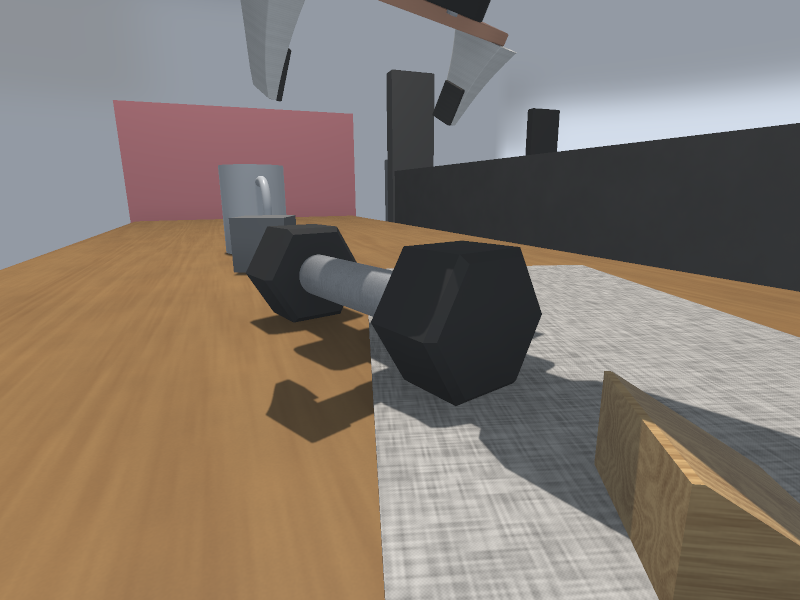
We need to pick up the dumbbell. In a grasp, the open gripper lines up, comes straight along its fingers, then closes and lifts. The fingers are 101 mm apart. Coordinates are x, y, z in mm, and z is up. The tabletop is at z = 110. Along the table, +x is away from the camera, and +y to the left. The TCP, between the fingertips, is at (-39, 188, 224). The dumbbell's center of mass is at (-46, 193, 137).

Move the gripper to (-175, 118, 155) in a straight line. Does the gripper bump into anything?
No
